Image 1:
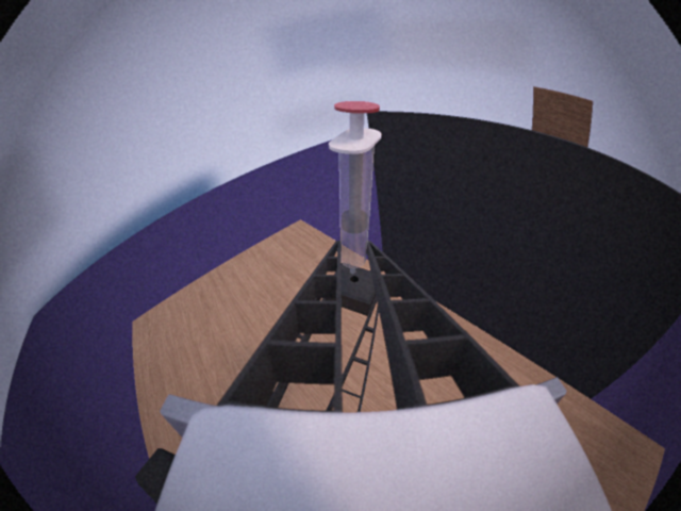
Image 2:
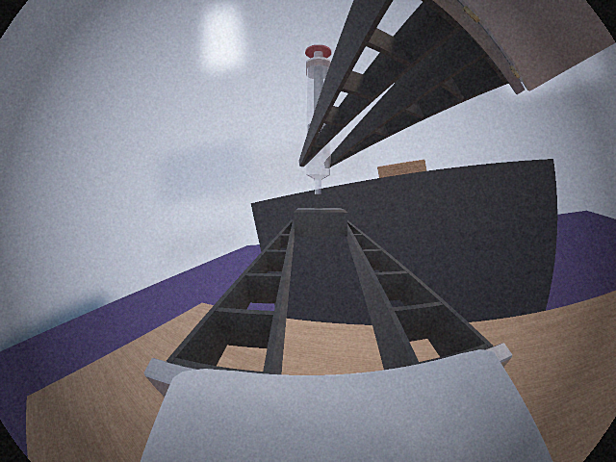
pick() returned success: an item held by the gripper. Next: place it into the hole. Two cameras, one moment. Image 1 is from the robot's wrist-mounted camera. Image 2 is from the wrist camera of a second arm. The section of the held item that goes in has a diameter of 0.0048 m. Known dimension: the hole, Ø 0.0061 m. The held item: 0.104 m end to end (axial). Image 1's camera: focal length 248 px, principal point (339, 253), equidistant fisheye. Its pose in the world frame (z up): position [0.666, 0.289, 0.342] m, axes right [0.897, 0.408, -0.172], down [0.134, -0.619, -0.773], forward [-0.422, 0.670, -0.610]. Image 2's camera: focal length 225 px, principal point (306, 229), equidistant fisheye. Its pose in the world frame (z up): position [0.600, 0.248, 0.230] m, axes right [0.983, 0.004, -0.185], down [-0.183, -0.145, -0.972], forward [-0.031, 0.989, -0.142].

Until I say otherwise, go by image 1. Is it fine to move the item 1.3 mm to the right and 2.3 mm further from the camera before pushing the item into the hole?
No. Tilt the item's tail end 3° further from the camera, pivoting on its leading end. Then make that move, and guide it straight in.
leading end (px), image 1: (352, 271)
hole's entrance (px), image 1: (354, 279)
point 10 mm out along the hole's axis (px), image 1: (355, 269)
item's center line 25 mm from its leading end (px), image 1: (353, 244)
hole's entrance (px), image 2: (318, 208)
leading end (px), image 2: (317, 193)
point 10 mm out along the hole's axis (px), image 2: (318, 193)
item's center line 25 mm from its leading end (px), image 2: (318, 155)
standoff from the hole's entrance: 9.8 mm
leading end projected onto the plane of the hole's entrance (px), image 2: (317, 208)
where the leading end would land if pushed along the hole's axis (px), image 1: (352, 281)
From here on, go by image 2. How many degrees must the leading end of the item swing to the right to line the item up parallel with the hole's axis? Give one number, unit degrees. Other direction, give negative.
1
